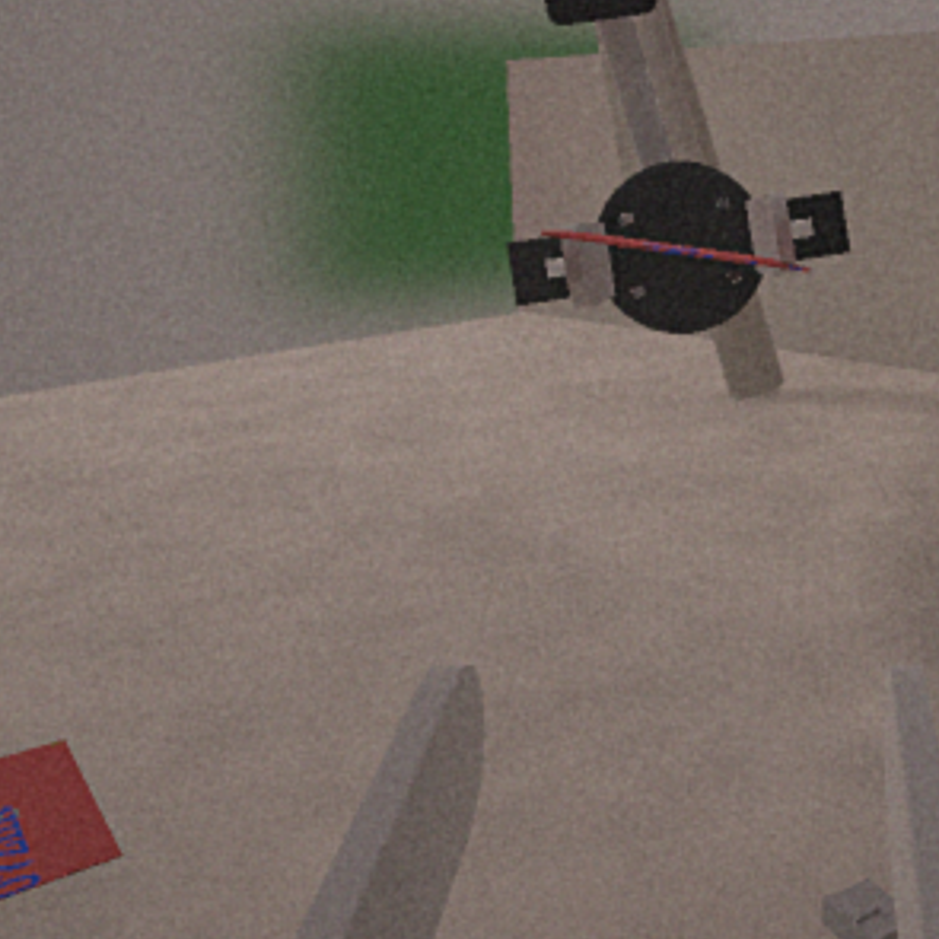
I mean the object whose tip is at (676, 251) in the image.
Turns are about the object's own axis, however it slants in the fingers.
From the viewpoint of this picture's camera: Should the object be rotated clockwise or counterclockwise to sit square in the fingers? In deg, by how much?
counterclockwise, 17°
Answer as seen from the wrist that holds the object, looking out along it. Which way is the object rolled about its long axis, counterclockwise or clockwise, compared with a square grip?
counterclockwise
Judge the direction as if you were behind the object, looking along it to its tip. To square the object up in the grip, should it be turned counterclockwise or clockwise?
clockwise
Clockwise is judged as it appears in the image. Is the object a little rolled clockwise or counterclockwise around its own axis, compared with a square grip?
clockwise
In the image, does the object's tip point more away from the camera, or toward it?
toward
